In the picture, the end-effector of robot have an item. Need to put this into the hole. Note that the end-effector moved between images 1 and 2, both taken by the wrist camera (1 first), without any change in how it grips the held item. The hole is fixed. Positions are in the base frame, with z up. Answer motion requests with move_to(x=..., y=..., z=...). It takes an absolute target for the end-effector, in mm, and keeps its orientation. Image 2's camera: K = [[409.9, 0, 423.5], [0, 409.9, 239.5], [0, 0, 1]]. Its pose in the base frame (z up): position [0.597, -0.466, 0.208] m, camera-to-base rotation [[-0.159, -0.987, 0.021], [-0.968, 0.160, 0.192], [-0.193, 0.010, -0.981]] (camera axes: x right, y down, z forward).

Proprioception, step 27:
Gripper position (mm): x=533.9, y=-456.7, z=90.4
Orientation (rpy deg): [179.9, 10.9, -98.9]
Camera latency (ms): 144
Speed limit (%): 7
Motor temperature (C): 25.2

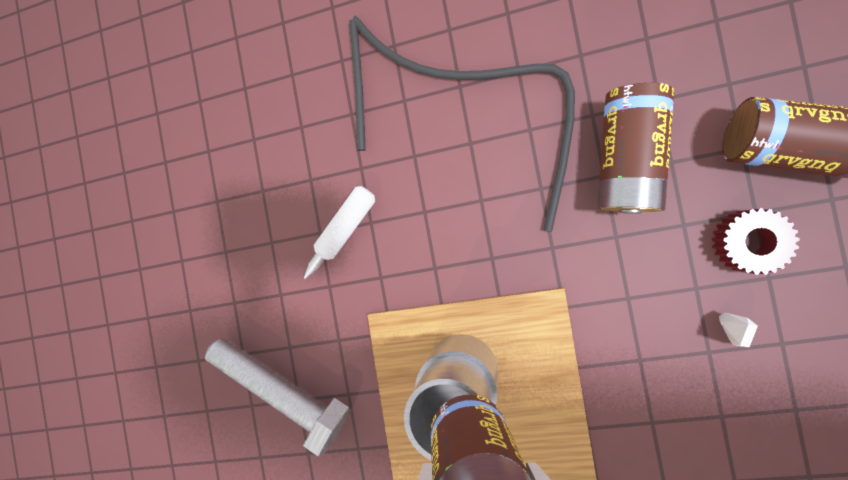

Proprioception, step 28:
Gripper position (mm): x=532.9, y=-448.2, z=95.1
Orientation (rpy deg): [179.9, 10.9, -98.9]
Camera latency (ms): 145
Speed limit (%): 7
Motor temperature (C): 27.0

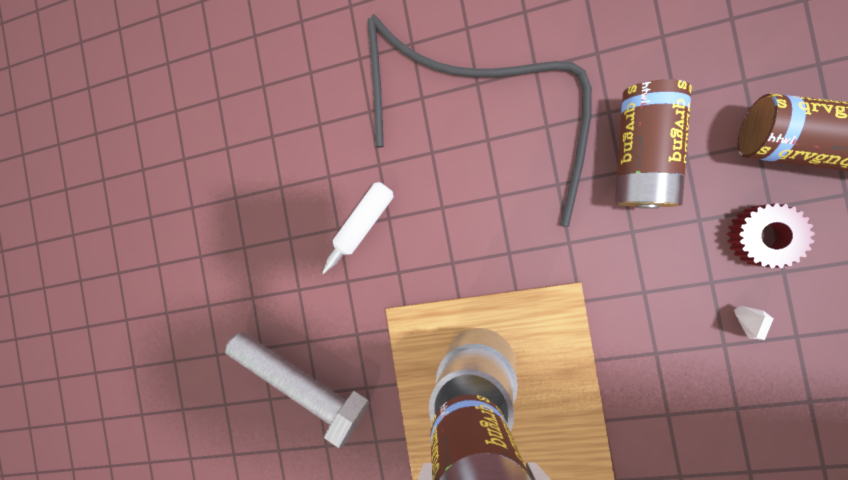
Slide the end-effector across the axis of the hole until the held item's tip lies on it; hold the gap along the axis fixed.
move_to(x=536.2, y=-448.6, z=95.1)

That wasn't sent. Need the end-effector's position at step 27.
x=533.9, y=-456.7, z=90.4

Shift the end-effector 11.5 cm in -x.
move_to(x=417.9, y=-448.2, z=95.1)
